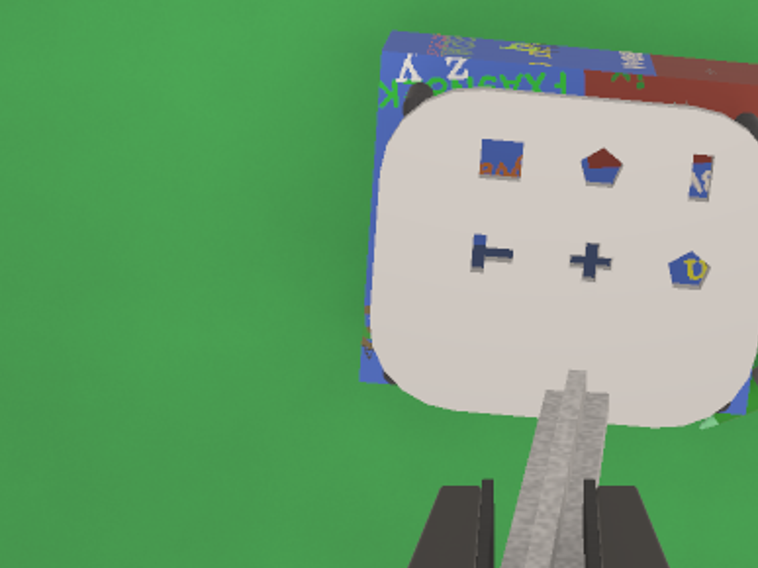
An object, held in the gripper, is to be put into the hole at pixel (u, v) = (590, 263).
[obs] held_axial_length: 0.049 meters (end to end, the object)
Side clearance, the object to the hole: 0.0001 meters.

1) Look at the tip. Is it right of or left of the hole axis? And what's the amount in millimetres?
Left, 3.5 mm

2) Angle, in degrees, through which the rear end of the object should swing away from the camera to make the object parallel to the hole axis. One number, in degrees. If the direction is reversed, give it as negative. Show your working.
If it were straight, the object would be seen about 30° from end-on
It's seen about 26° from end-on
Its rear end leans 30 - 26 = 4° toward the camera, so its tip points away from the camera
=> 4

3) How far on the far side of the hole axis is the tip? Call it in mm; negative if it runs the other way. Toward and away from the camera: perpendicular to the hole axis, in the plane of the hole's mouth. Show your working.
Tip at [577, 399], hole at [590, 263]
Gap along the axis ≈ 85.0 mm
Pushed straight in, it lands at [563, 159]
Its miss has a component of 105.9 px toward the camera
Scale that way ≈ 5.1 px/mm
Offset = 105.9 / 5.1 = 20.8 mm
=> -20.8

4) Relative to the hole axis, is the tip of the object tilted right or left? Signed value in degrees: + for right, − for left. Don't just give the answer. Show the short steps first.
Tip at [577, 399]
30 mm back along its center line: [549, 539]
If it were straight, that would be at [587, 563]
The difference has a component of 35.1 px left
At about 10.66 px/mm, that's 35.1 / 10.66 = 3.3 mm
Its rear end leans asin(3.3 / 30) = 6° that way, so its tip points right
=> 6

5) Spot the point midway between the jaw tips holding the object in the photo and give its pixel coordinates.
[538, 547]

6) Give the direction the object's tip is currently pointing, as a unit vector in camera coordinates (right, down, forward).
[0.12, -0.15, 0.98]

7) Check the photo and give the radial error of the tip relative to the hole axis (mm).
21.1 mm
